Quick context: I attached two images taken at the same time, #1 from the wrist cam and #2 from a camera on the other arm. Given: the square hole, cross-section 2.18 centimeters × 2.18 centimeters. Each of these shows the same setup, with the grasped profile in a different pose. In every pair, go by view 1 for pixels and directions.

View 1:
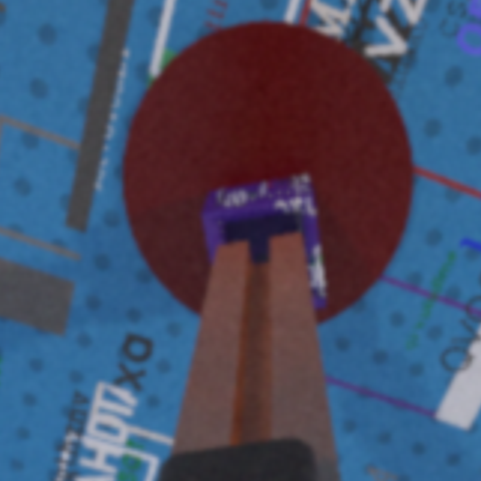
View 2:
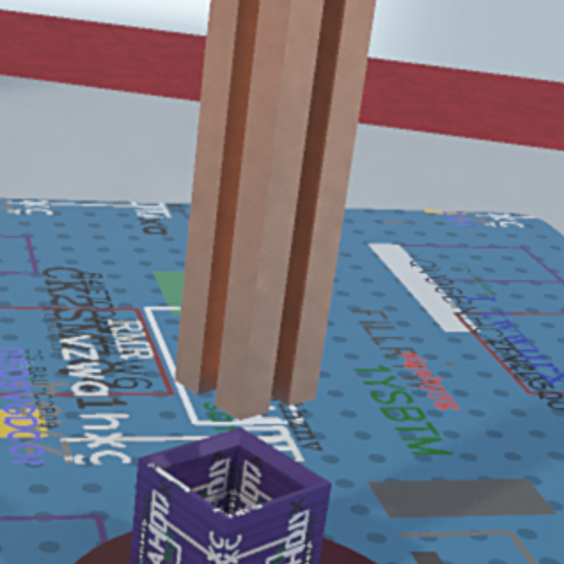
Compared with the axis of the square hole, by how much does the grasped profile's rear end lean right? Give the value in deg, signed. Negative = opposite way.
0
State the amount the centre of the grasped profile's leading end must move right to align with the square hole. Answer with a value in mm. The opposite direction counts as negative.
0
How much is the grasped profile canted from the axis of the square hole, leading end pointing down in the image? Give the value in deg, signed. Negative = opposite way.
0

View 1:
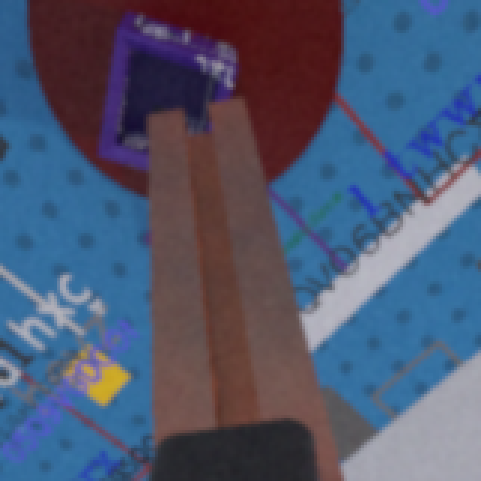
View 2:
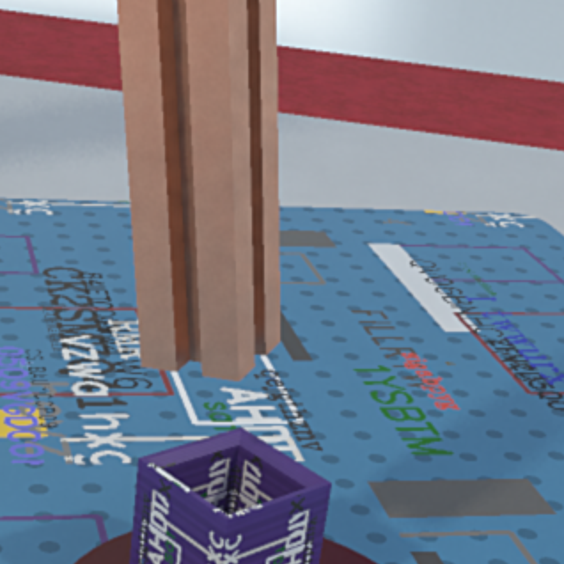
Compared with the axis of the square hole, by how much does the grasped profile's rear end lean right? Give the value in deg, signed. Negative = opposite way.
3
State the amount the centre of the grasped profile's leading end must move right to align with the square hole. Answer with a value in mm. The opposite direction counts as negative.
-10
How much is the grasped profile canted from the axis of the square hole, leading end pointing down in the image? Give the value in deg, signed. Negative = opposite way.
-7

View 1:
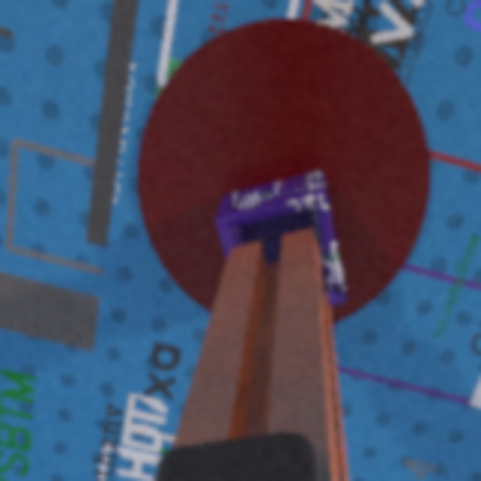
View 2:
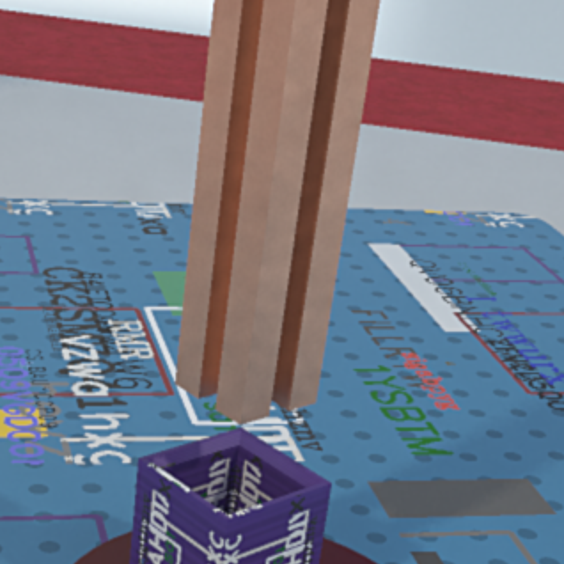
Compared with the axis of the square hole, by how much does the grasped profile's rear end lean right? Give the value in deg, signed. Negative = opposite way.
0
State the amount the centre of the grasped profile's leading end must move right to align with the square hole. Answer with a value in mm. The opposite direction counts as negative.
0
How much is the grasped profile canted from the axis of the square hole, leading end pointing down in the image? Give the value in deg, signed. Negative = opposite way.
0

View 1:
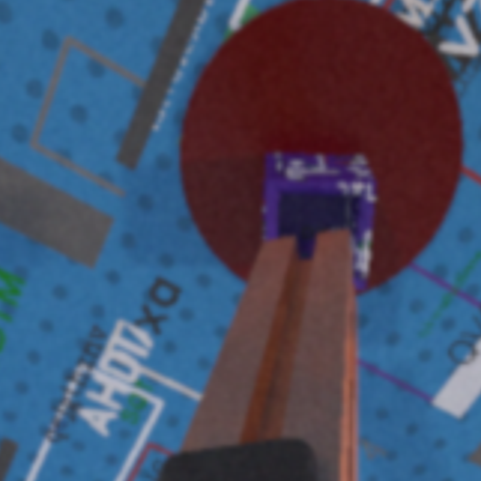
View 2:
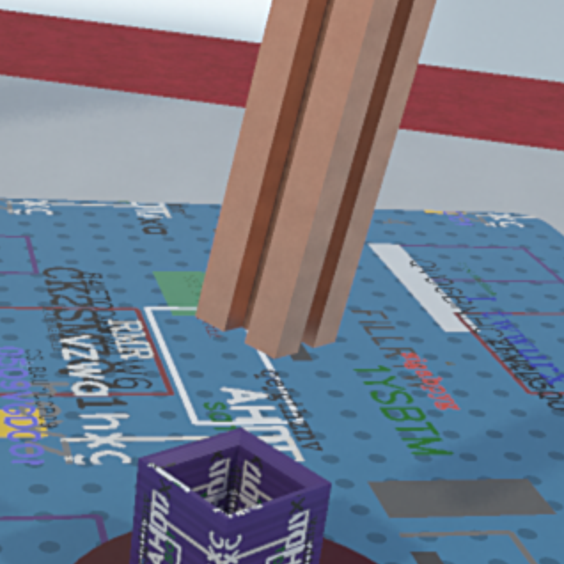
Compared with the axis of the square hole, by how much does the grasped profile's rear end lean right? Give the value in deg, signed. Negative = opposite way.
-5
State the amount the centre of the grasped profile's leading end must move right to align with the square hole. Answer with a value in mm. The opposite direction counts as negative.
3
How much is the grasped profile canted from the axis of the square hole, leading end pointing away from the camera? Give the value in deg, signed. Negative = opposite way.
5
